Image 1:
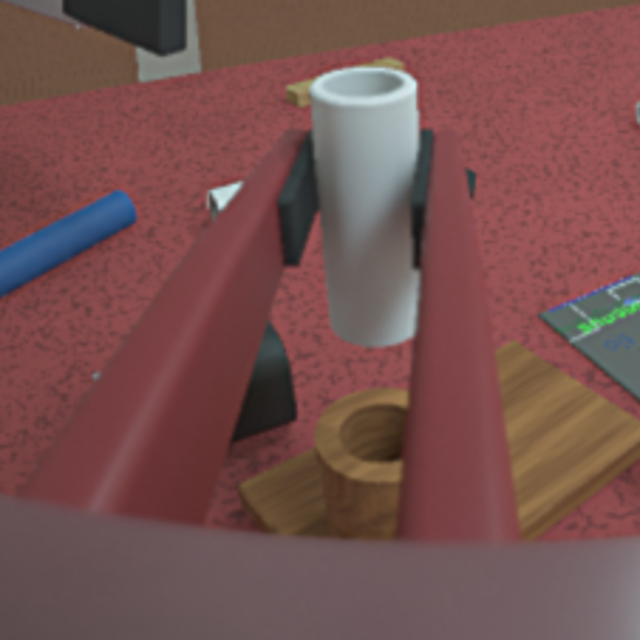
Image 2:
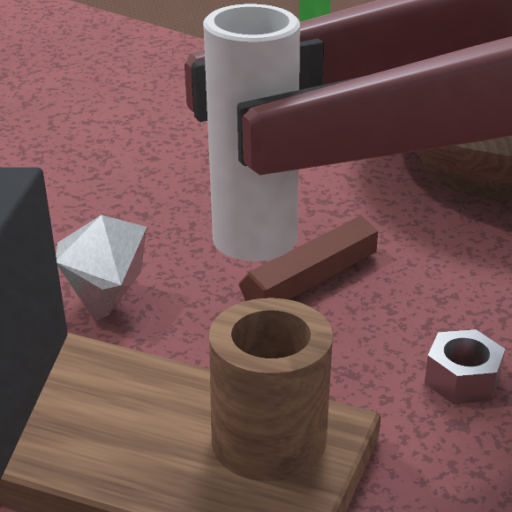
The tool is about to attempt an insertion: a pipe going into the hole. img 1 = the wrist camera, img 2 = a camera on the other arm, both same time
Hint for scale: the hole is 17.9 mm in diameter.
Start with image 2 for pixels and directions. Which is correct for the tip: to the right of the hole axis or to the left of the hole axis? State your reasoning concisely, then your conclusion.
Tip at [255, 237], hole at [271, 333]
Gap along the axis ≈ 26.8 mm
Pushed straight in, it lands at [254, 339]
Its miss has a component of 16.7 px to the left
Scale that way ≈ 4.47 px/mm
Offset = 16.7 / 4.47 = 3.7 mm
=> Left
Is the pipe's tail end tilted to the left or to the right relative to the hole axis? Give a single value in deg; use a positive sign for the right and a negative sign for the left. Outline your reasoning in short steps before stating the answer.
Tip at [255, 237]
30 mm back along its center line: [253, 106]
If it were straight, that would be at [256, 105]
The difference has a component of 3.0 px to the left
At about 5.2 px/mm, that's 3.0 / 5.2 = 0.6 mm
Its tail end leans asin(0.6 / 30) = 1° that way, so its tip points to the right
=> -1
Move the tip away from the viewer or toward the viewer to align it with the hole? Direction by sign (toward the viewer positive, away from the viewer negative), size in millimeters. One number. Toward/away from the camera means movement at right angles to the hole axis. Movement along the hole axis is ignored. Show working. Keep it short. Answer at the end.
Image 2: tip at [255, 237], hole at [271, 333]
Image 1: tip at [376, 318], hole at [382, 432]
Let g be the gap along the axis, d the offset away from image 2's camera, and s the offset to the right in image 2
s ≈ -3.7 mm
In image 2 it looks 20.1 mm out along the axis: 0.8 g + 0.61 d + 0.01 s = 20.1
In image 1 it looks 21.9 mm out along the axis: 0.7 g - 0.41 d - 0.58 s = 21.9
Solving: g = 26.9 mm, d = -2.3 mm
=> -2.3
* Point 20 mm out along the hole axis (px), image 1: [376, 360]
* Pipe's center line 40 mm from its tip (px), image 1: [365, 125]
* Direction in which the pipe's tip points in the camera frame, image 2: [-0.04, 0.82, 0.57]
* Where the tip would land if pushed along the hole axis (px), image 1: [383, 418]
